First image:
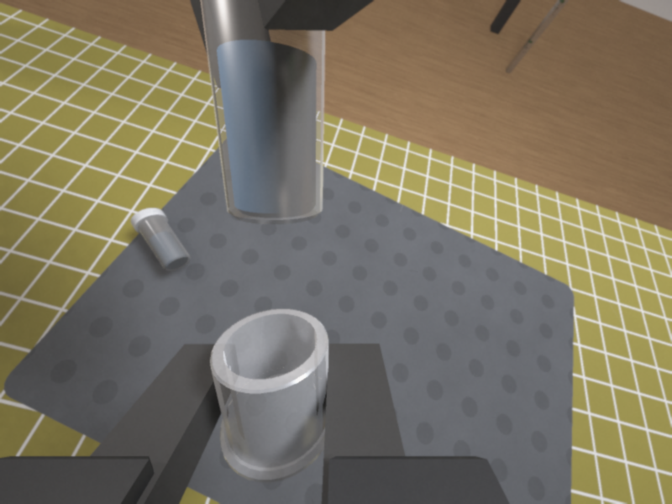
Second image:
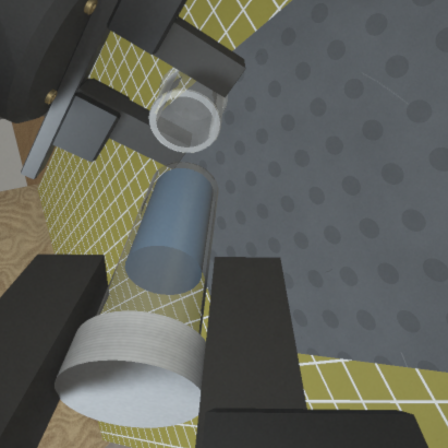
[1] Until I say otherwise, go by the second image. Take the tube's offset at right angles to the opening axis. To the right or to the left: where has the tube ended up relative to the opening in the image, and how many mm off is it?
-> To the right, 5.0 mm
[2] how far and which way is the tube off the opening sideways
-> 5.0 mm right
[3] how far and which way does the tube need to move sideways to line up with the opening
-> 5.0 mm left
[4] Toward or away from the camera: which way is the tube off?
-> Away from the camera
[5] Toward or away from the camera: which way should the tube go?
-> Toward the camera
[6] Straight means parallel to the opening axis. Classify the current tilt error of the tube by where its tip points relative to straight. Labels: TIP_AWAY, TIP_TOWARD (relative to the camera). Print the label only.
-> TIP_TOWARD
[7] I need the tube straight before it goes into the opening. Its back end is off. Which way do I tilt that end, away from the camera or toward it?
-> Toward the camera.
